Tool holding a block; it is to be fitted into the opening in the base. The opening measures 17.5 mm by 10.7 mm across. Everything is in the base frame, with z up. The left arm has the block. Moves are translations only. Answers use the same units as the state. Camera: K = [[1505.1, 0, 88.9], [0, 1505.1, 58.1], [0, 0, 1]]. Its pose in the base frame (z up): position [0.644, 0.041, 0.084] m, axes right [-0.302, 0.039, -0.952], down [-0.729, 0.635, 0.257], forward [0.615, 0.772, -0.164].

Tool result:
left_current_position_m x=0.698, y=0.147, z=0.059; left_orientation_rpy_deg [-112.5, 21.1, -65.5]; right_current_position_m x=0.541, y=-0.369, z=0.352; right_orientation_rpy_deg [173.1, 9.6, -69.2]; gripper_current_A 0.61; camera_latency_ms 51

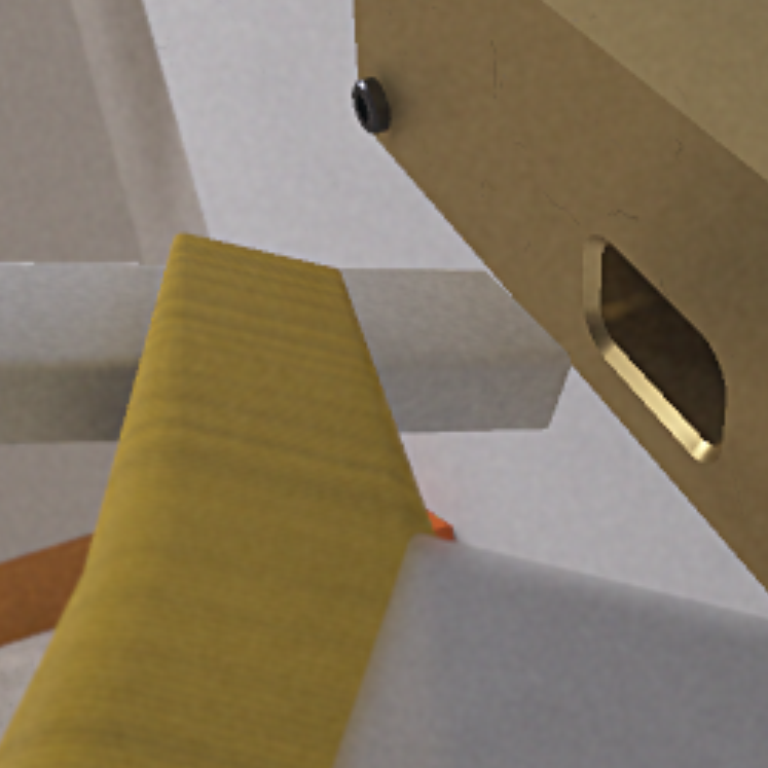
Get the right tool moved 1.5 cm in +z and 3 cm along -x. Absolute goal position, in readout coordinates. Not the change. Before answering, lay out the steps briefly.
Now at x=0.541, y=-0.369, z=0.352
Move by x=-0.030, y=0.000, z=0.015
x: 0.541 - 0.030 = 0.511
y: -0.369 + 0.000 = -0.369
z: 0.352 + 0.015 = 0.367
Final answer: x=0.511, y=-0.369, z=0.367
